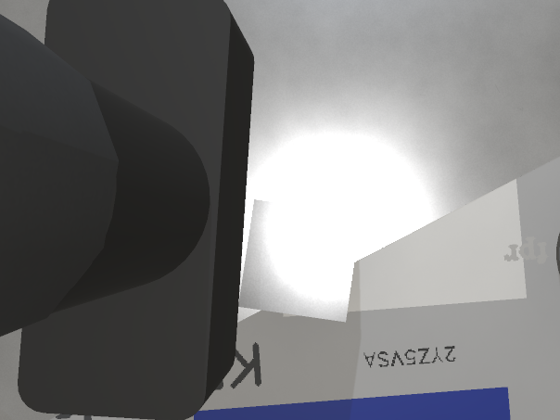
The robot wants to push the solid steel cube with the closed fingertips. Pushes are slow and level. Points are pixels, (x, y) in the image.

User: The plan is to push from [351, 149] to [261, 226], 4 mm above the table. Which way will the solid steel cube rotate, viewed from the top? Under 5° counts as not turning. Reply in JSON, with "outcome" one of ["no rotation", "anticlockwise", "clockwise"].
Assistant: {"outcome": "anticlockwise"}
